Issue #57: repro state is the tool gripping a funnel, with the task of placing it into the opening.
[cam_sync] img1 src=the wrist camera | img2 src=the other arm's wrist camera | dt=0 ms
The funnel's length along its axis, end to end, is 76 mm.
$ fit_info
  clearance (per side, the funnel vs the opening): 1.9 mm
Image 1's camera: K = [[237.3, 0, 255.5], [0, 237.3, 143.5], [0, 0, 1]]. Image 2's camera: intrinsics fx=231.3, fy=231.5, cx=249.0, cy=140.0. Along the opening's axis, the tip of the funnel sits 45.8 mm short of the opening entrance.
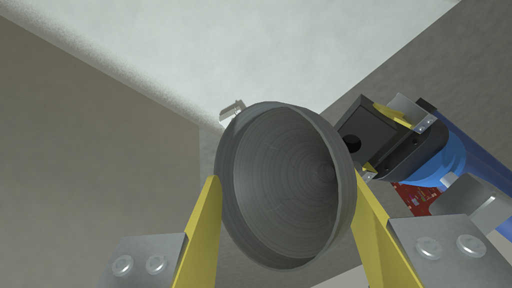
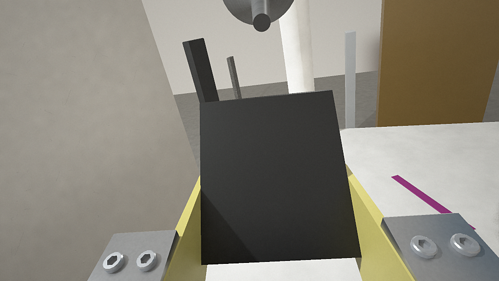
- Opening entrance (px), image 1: (350, 143)
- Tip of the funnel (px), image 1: (354, 168)
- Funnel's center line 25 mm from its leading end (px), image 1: (333, 172)
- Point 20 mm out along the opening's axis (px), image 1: (348, 153)
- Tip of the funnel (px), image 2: (261, 22)
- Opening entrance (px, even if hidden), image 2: (262, 113)
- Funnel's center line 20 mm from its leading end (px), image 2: (260, 8)
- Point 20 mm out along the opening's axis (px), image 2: (259, 73)
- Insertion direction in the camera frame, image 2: [0.07, 0.96, -0.26]
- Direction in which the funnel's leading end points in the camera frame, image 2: [0.00, 0.74, -0.67]
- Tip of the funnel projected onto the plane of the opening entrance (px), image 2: (270, 109)
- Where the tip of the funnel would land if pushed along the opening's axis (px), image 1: (356, 143)

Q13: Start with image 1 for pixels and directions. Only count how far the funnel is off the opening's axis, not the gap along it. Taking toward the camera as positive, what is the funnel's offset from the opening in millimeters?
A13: 1.2 mm

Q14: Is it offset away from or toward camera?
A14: Toward

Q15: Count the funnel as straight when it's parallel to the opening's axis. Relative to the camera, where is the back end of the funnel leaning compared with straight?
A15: Toward the camera

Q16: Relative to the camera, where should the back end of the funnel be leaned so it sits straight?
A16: Away from the camera

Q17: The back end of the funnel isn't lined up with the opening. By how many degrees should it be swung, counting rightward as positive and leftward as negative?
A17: +22°

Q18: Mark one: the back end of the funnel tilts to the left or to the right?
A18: left

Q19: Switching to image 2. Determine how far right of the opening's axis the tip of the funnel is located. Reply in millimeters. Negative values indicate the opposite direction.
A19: 3.3

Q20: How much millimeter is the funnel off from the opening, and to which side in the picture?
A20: 3.3 mm to the right
